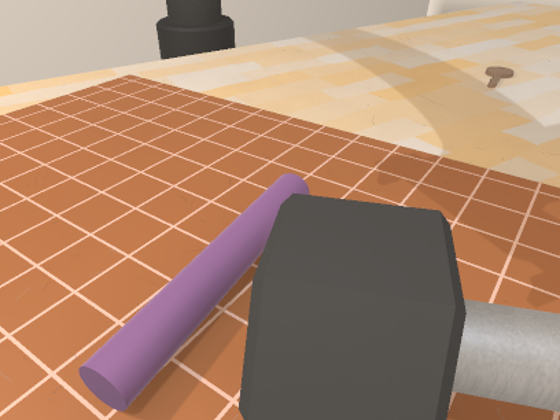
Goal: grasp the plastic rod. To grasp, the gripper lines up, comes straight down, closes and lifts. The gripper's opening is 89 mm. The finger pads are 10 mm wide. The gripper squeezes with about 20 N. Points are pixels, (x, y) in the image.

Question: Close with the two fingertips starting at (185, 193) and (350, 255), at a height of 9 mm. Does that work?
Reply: Yes
